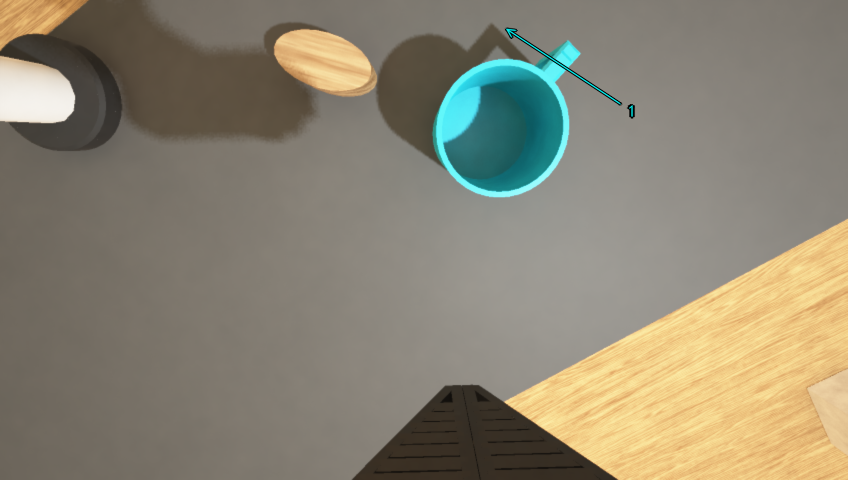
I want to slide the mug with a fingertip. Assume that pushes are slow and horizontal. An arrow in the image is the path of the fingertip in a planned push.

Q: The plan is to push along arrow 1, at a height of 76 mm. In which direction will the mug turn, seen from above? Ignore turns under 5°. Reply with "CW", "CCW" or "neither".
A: CCW
